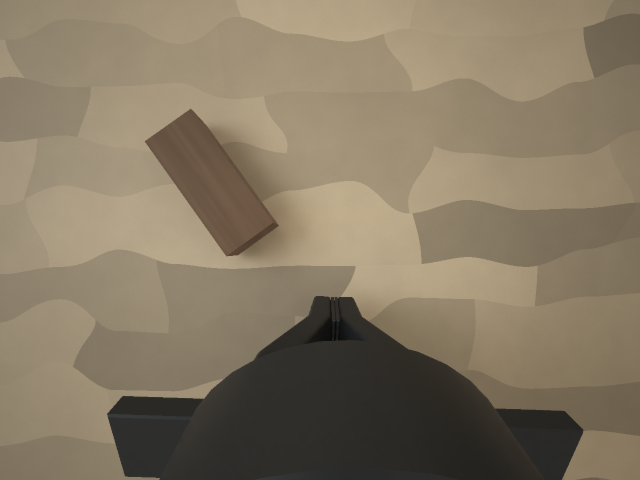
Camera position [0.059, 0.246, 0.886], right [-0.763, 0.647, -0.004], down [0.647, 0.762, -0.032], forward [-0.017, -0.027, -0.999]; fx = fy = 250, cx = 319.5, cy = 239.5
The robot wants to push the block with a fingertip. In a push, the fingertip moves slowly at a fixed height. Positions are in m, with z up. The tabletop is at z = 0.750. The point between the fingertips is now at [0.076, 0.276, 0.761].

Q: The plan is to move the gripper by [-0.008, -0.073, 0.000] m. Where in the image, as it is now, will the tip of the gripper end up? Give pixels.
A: [251, 194]

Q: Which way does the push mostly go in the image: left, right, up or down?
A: up

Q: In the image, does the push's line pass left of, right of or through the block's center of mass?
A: Right of it

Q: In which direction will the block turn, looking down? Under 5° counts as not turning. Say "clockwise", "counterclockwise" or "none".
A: counterclockwise

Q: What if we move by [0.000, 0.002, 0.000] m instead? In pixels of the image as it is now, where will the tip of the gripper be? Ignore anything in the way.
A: [335, 319]

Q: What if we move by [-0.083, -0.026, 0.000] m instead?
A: [424, 170]

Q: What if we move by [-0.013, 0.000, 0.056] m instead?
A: [380, 342]

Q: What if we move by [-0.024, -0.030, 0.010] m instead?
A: [332, 238]

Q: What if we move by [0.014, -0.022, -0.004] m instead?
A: [284, 300]

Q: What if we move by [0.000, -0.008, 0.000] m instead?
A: [321, 304]
